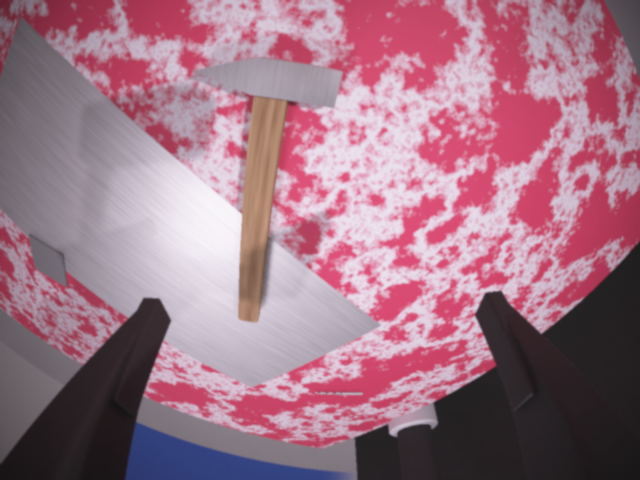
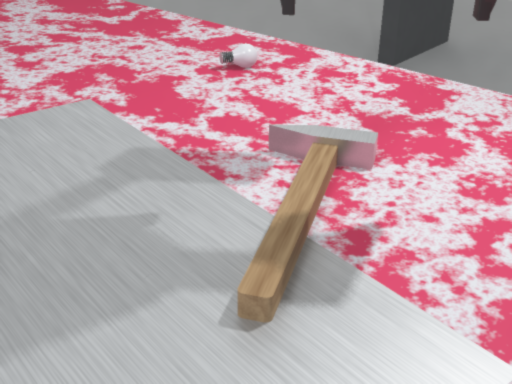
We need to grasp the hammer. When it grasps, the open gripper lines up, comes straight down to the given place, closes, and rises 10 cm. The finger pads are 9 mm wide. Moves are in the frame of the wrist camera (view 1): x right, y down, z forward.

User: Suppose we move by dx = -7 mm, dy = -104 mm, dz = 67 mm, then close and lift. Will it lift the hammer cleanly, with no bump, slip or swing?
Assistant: Yes.

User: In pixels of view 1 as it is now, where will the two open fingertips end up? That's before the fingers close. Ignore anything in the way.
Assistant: (220, 104) and (398, 99)

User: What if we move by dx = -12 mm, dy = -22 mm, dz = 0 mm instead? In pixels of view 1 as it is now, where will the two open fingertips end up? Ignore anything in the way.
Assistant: (135, 244) and (449, 238)

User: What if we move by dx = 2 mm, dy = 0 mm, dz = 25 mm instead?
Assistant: (200, 296) and (453, 291)

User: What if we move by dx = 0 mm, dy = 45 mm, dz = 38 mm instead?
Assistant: (213, 380) and (430, 377)

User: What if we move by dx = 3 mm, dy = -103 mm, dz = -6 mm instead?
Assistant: (189, 25) and (468, 25)
